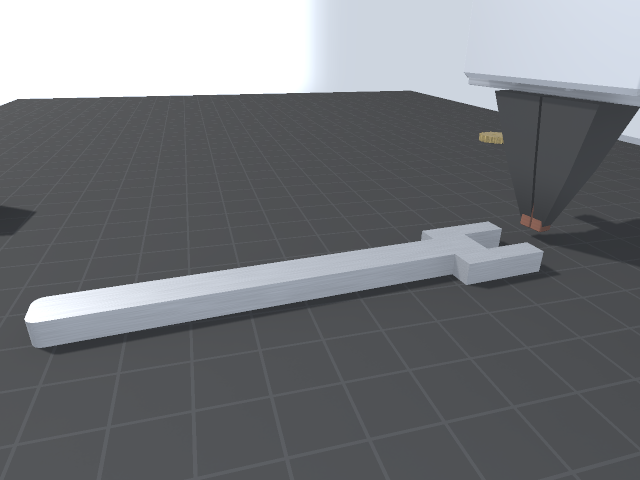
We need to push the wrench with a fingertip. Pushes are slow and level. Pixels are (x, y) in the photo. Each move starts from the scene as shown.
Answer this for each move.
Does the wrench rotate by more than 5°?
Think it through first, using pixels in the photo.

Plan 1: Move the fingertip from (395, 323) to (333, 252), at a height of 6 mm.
Center of mass: (333, 273)
Looking along the push, its line passes 8 mm right of the center of mass.
Pushing on the right turns it counterclockwise.
Answer: Yes

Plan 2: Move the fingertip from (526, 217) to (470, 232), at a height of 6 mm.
Center of mass: (333, 273)
Looking along the push, its line passes 4 mm right of the center of mass.
That leaves almost no lever to turn it.
Answer: No
